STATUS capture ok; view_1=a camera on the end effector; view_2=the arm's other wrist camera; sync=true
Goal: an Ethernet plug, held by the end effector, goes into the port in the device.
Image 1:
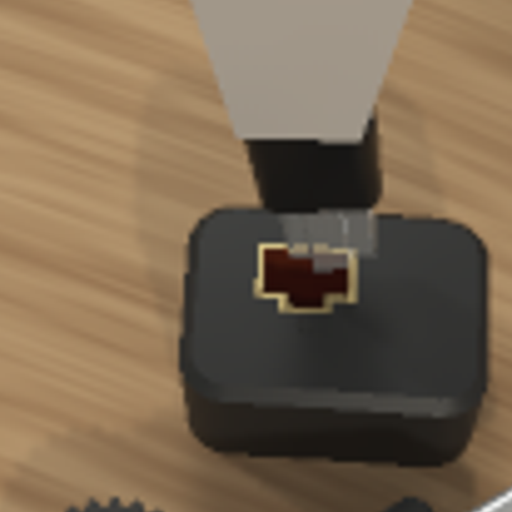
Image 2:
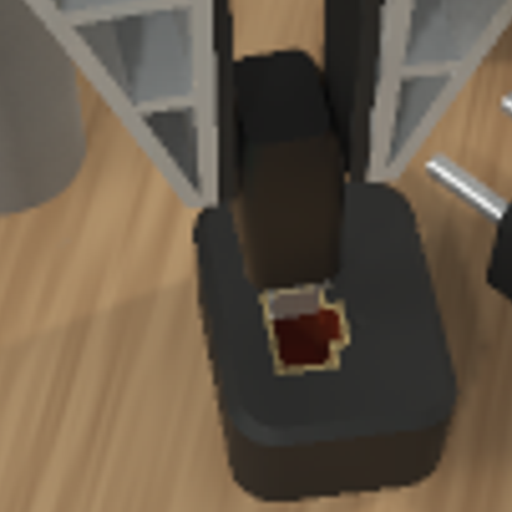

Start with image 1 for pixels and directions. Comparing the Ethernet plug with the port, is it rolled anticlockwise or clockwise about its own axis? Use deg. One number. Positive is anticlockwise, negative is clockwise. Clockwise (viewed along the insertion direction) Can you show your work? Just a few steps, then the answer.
Across its tip, its midline runs from (291, 239) to (374, 237)
Matched to the port, that would run from (291, 238) to (374, 238)
So it's rolled about 2° anticlockwise
Final answer: 2
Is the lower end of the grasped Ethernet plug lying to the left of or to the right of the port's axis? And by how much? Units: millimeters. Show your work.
Tip at (332, 238), port at (306, 272)
Gap along the axis ≈ 8.7 mm
Pushed straight in, it lands at (330, 266)
Its miss has a component of 24.1 px to the right
Scale that way ≈ 7.0 px/mm
Offset = 24.1 / 7.0 = 3.4 mm
Final answer: right, 3.4 mm
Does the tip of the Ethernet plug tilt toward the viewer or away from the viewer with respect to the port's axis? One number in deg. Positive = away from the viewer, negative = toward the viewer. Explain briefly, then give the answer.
Tip at (332, 238)
20 mm back along its center line: (316, 156)
If it were straight, that would be at (337, 163)
The difference has a component of 6.9 px away from the viewer
At about 6.33 px/mm, that's 6.9 / 6.33 = 1.1 mm
Its rear end leans asin(1.1 / 20) = 3° that way, so its tip points toward the viewer
Final answer: -3
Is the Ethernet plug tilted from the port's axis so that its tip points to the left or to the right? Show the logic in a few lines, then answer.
Tip at (332, 238)
20 mm back along its center line: (316, 156)
If it were straight, that would be at (337, 163)
The difference has a component of 20.9 px to the left
At about 7.91 px/mm, that's 20.9 / 7.91 = 2.6 mm
Its rear end leans asin(2.6 / 20) = 7° that way, so its tip points to the right
Final answer: right
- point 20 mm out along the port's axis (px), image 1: (308, 203)
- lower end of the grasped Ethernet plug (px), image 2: (287, 280)
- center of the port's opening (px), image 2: (299, 329)
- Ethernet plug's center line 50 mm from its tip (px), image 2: (279, 107)
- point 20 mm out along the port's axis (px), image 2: (303, 256)
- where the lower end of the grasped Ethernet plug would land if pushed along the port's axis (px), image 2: (287, 310)
